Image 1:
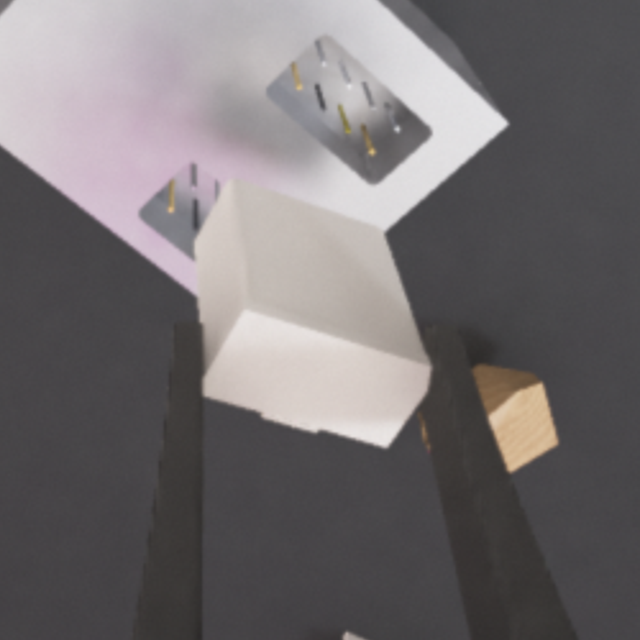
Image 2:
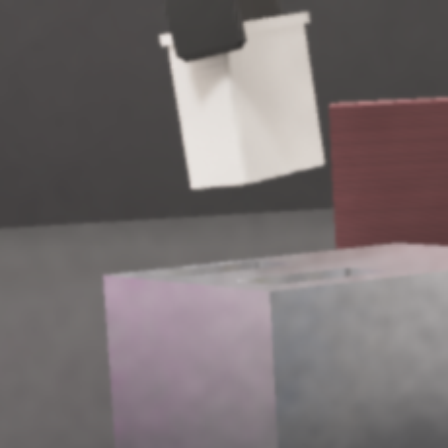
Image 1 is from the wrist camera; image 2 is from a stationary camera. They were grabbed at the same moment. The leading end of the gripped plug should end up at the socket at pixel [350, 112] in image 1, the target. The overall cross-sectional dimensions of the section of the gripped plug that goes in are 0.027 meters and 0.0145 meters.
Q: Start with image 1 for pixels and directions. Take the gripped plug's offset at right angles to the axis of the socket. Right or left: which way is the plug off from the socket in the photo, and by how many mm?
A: Left, 14.5 mm

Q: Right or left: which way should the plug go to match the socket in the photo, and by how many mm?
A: Right, 14.5 mm

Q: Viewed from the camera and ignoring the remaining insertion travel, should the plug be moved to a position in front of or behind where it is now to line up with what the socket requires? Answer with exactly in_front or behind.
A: in_front

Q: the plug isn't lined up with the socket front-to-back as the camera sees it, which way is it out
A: back, away from the camera

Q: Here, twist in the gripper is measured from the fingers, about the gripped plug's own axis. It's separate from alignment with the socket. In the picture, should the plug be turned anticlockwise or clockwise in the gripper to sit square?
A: anticlockwise

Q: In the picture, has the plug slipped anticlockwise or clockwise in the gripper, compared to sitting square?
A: clockwise

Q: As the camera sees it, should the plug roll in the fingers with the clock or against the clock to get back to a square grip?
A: against the clock

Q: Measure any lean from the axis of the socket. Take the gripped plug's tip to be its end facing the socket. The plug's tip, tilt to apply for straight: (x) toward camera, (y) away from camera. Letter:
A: y

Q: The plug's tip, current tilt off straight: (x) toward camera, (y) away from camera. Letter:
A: x

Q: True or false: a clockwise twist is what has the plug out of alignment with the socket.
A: False
